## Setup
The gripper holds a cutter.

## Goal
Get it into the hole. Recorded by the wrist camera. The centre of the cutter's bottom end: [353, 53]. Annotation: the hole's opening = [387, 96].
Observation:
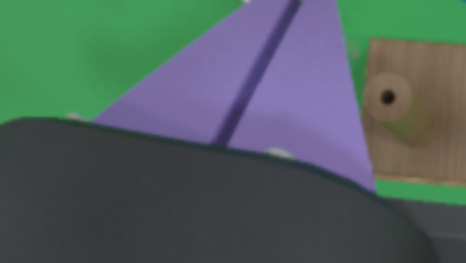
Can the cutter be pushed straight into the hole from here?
Not yet. Shift the cutter 0.0048 m right and 0.0057 m down in the image. Then slide it straight in.
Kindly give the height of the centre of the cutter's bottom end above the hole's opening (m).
0.0239 m
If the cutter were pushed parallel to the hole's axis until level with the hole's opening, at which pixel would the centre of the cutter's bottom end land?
[372, 75]
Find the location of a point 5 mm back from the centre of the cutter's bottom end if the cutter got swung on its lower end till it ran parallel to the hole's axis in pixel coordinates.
[349, 47]
